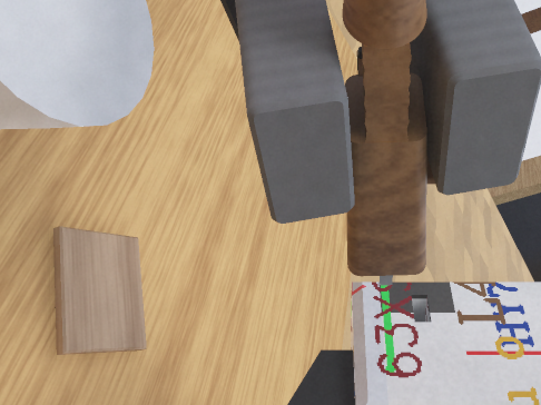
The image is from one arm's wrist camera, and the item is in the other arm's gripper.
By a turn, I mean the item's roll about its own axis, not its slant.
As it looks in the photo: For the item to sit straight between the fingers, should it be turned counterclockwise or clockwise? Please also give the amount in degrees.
9.1 degrees counterclockwise
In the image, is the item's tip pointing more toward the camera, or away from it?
away
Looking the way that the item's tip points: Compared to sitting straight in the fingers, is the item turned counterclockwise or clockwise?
clockwise
